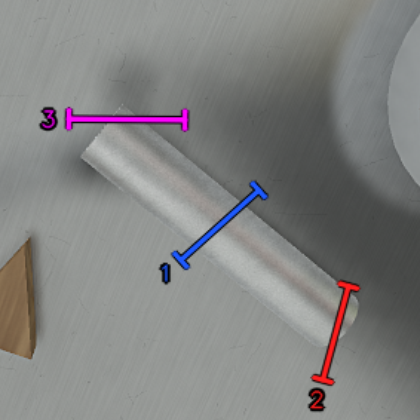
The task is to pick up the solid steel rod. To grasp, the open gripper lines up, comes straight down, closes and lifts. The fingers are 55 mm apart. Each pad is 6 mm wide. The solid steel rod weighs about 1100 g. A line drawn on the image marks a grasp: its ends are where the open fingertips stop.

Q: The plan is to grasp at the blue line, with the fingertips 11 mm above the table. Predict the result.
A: It's held firmly, and lifts cleanly.
